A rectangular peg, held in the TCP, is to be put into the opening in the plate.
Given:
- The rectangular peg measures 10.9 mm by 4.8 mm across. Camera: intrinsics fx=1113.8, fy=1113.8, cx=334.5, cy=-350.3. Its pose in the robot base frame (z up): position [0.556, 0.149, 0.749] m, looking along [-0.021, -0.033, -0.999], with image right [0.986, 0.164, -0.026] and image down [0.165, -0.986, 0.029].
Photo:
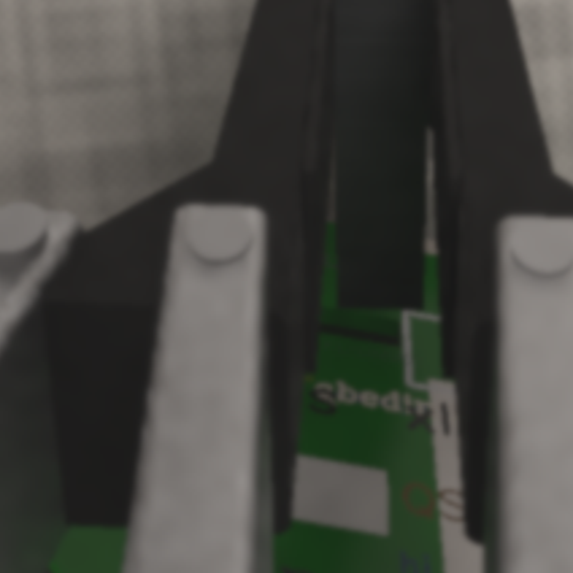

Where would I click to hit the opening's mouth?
[356, 325]
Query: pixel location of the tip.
[380, 292]
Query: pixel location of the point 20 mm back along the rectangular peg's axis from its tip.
[381, 163]
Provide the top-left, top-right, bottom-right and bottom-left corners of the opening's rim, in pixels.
[311, 304], [400, 320], [401, 347], [309, 331]
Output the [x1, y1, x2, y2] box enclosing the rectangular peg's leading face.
[336, 275, 423, 311]
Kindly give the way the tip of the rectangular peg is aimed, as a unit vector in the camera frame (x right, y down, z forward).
[0.00, 0.95, 0.31]
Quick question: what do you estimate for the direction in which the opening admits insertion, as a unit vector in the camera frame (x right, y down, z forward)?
[-0.16, 0.99, 0.03]
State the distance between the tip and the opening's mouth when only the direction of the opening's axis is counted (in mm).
4
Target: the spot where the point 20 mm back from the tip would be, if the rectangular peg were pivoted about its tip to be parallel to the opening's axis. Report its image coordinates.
[406, 138]
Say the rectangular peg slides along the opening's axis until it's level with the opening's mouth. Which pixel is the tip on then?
[375, 322]
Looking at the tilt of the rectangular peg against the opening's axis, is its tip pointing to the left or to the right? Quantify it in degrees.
7 degrees right
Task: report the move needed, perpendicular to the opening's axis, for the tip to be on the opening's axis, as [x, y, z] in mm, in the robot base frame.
[-2.4, 0.0, 1.4]
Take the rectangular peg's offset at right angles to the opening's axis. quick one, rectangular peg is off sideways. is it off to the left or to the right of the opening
to the right
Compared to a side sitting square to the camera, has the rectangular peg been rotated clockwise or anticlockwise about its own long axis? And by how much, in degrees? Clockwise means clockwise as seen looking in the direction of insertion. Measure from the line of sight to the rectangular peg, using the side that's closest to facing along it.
0 degrees
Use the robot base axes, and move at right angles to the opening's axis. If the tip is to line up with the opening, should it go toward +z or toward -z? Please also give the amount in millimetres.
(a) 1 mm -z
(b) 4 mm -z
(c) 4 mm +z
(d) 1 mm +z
d
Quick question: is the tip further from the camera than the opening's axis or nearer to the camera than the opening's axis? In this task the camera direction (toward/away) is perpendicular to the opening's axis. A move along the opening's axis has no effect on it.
Further
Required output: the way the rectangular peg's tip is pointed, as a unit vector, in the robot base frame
[0.15, -0.95, -0.28]
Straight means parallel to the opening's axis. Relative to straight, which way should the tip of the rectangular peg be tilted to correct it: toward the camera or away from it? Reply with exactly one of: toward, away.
toward
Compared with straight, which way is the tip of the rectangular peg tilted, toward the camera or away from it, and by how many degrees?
Away from the camera, 17°
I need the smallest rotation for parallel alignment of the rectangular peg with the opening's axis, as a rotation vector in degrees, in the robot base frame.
[-16, 0, -9]
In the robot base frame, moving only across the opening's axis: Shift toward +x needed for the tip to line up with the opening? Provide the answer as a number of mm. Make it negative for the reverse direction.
-2
